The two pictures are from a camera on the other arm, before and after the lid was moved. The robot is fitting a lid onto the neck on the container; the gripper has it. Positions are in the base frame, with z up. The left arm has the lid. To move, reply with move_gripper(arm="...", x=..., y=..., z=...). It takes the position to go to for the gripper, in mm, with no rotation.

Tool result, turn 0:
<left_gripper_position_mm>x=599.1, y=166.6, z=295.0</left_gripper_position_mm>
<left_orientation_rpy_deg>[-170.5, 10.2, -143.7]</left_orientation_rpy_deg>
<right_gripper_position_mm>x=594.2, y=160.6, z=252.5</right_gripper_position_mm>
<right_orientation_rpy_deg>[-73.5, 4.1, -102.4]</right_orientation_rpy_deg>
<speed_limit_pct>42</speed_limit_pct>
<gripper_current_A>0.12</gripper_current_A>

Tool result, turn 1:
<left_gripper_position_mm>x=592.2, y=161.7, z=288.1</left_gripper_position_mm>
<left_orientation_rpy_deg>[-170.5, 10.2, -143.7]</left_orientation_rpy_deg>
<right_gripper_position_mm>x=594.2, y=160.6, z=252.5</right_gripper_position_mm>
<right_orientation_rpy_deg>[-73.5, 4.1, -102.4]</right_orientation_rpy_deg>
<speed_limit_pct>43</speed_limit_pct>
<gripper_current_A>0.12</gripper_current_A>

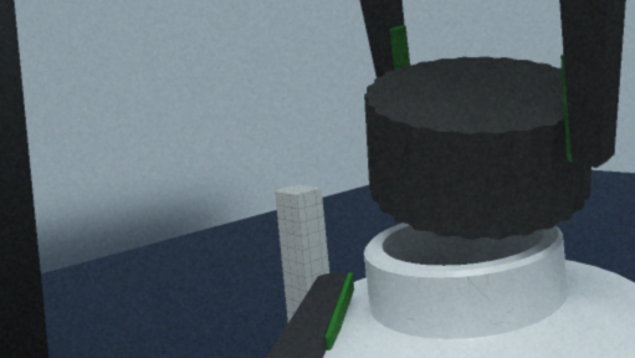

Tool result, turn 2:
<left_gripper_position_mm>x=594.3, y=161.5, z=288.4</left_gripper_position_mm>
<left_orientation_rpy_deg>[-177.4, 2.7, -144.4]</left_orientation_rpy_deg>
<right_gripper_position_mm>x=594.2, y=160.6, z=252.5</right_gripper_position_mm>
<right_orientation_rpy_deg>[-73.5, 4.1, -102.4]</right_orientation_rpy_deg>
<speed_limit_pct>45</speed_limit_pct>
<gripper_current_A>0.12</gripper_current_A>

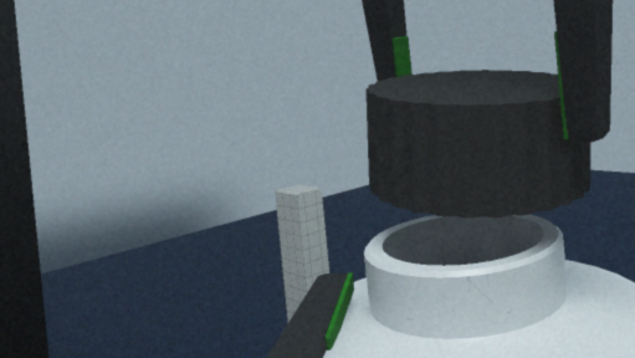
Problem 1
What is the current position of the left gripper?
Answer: x=594.3, y=161.5, z=288.4

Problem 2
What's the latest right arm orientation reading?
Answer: [-73.5, 4.1, -102.4]
